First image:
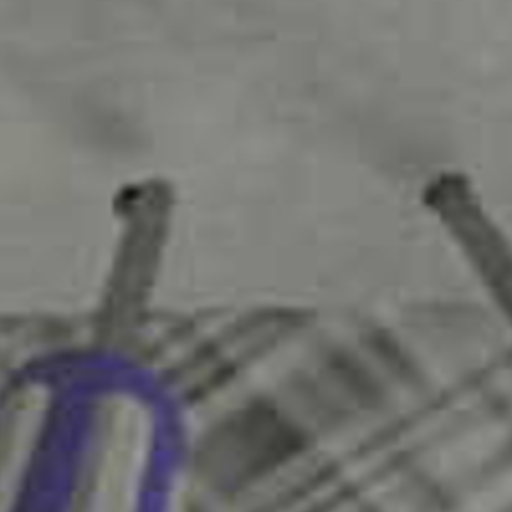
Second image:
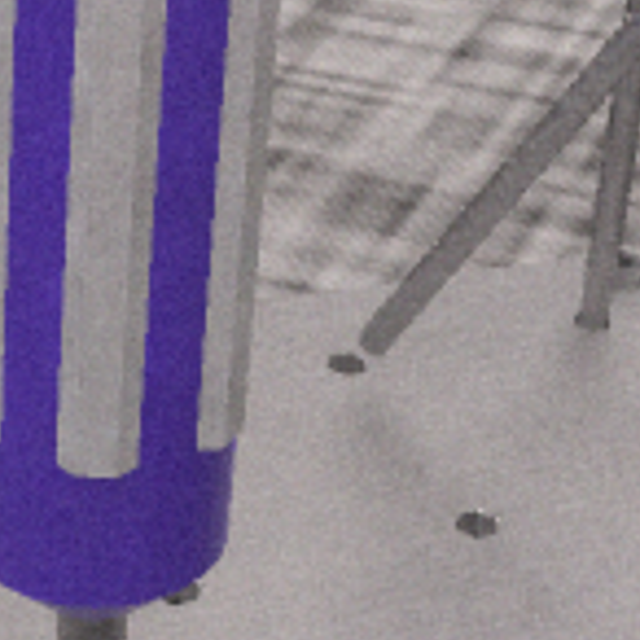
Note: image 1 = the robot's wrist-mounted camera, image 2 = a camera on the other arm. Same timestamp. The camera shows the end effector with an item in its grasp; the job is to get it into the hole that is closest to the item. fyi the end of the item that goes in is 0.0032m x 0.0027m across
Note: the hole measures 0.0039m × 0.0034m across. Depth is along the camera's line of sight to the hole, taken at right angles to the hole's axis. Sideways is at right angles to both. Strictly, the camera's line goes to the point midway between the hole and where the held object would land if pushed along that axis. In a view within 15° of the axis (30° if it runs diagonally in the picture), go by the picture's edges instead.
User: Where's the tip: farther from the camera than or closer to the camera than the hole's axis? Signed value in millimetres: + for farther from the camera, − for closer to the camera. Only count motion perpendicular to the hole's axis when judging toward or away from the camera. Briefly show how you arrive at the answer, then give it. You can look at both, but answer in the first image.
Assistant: The first image: tip at [156, 194], hole at [134, 201]
The second image: tip at [368, 346], hole at [348, 363]
Let g be the gap along the axis, d the offset away from the first image's camera, and s the offset to the right in the first image
s ≈ 1.8 mm
In the first image it looks 0.2 mm out along the axis: 0.65 g + 0.76 d - 0.01 s = 0.2
In the second image it looks 1.7 mm across the axis (right is positive): -0.85 d - 0.53 s = 1.7
Solving: g = 4.0 mm, d = -3.1 mm
Answer: -3.1
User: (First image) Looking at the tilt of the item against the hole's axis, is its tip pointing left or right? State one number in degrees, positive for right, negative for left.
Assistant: +12
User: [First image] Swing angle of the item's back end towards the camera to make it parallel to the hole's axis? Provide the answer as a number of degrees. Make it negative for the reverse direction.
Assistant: -28
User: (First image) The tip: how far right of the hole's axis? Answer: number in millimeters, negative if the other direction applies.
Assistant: +1.8
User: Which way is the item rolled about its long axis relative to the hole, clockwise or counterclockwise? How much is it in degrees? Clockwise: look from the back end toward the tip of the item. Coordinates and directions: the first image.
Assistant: Hard to tell from this view: probably between 21° clockwise and 13° counterclockwise. I'd look again from closer, or from another side.
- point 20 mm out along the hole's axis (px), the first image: [211, 353]
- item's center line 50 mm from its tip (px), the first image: [88, 426]
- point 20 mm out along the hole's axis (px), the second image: [368, 170]
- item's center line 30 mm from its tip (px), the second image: [570, 112]
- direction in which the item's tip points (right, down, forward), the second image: [-0.59, 0.71, 0.39]
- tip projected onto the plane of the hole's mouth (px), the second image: [364, 384]
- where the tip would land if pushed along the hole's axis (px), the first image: [142, 166]
